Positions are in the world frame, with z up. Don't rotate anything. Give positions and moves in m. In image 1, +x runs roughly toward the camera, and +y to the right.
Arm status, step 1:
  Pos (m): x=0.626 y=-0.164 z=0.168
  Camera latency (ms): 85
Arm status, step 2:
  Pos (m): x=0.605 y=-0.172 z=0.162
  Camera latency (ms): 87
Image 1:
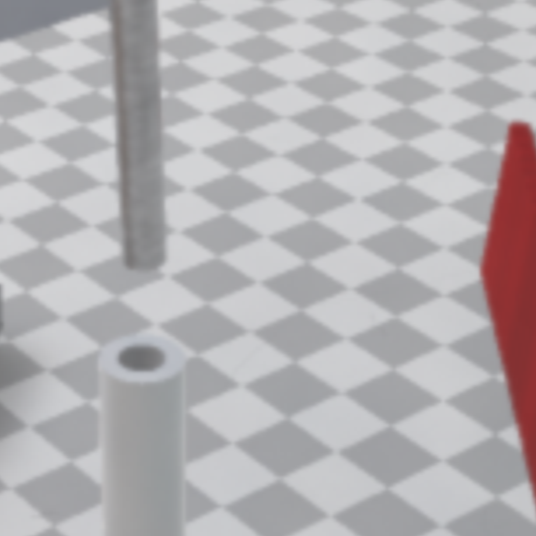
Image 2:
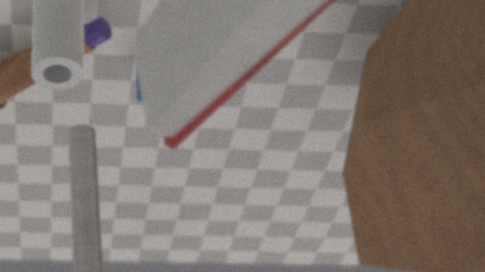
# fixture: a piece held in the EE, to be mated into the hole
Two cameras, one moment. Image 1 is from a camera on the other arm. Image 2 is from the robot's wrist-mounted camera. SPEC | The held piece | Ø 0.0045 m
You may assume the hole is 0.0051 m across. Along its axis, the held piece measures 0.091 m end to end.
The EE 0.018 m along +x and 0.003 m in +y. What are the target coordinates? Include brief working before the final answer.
Now at x=0.605 y=-0.172 z=0.162
Move by x=0.018 y=0.003 z=0.000
x: 0.605 + 0.018 = 0.623
y: -0.172 + 0.003 = -0.169
z: 0.162 + 0.000 = 0.162
Answer: x=0.623 y=-0.169 z=0.162
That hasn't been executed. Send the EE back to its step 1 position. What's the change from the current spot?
x=0.021 y=0.008 z=0.006
